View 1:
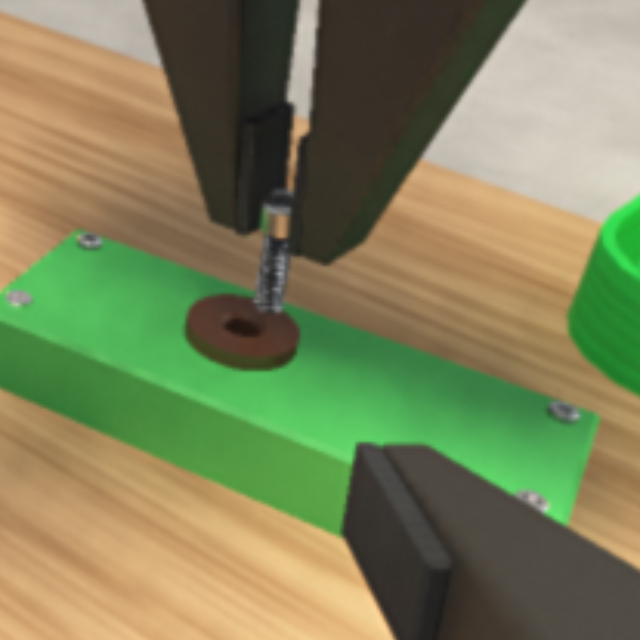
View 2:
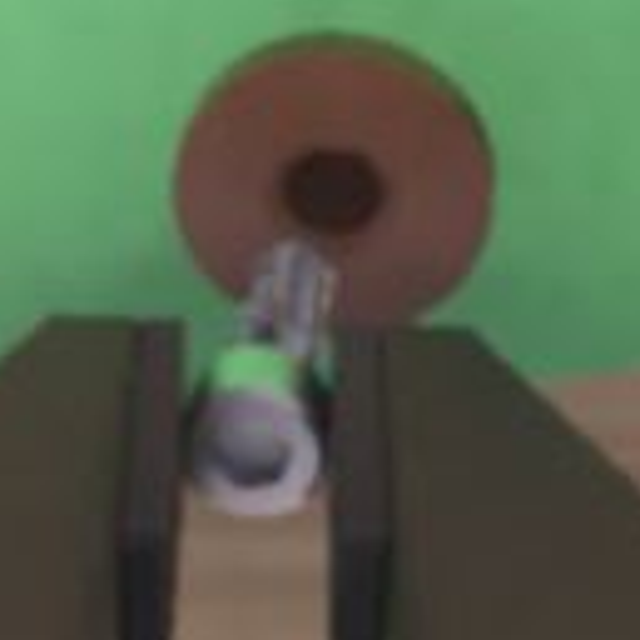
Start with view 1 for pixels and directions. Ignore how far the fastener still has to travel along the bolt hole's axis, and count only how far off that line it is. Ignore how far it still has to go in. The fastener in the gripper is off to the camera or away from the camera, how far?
Away from the camera, 1.9 mm.
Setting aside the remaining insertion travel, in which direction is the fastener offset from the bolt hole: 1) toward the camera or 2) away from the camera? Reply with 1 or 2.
2
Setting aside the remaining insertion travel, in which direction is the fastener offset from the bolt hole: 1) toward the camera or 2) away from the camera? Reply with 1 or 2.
2
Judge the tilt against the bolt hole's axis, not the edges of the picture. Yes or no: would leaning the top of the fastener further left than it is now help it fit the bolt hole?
no
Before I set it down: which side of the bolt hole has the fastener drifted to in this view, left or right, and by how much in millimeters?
Right, 3.3 millimeters
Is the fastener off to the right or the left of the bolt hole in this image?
The right
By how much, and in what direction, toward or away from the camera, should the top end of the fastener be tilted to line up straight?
6° away from the camera
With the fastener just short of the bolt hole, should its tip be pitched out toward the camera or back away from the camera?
Out toward the camera
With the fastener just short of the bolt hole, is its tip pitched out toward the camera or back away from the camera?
Back away from the camera
